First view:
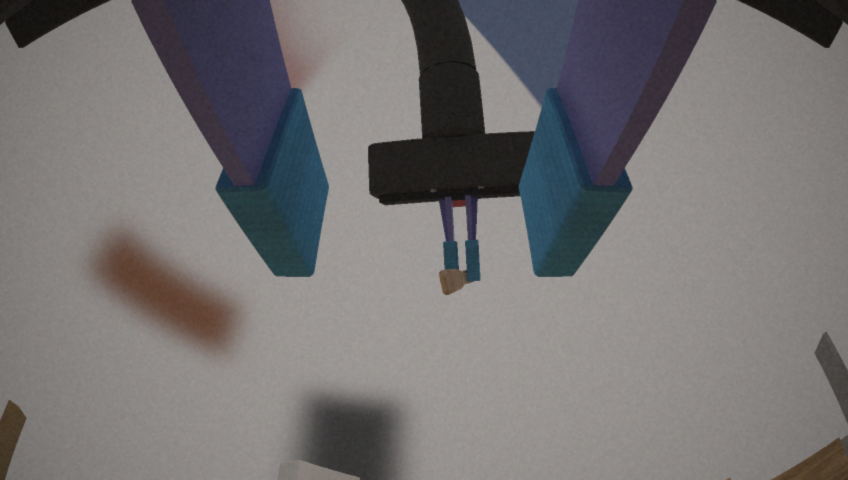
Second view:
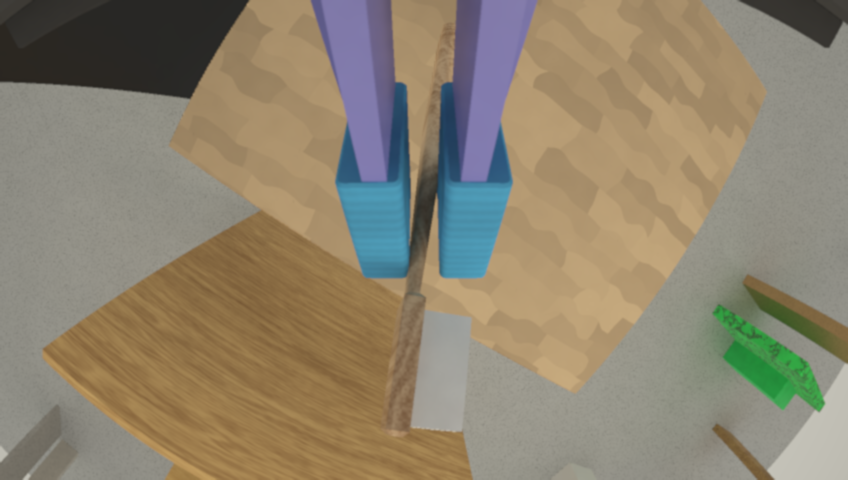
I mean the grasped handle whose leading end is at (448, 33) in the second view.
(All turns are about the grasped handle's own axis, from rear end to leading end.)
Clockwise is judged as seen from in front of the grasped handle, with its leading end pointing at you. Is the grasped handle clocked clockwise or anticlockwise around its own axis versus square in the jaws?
anticlockwise
